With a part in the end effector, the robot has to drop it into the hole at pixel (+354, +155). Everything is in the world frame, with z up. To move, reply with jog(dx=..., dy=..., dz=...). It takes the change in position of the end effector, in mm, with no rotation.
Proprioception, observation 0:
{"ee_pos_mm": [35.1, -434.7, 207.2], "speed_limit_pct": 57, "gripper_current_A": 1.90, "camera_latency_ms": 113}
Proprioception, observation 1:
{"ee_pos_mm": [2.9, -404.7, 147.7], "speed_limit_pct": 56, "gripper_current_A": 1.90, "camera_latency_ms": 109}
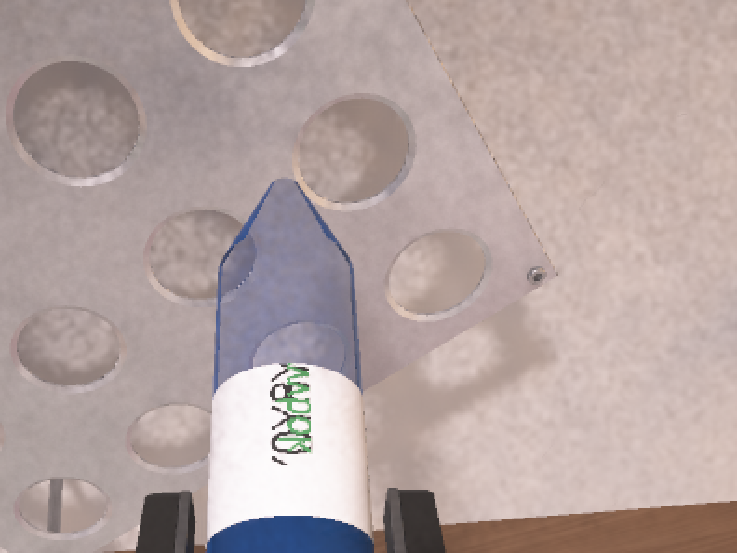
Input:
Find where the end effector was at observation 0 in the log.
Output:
[35.1, -434.7, 207.2]
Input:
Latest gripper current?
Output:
1.90 A
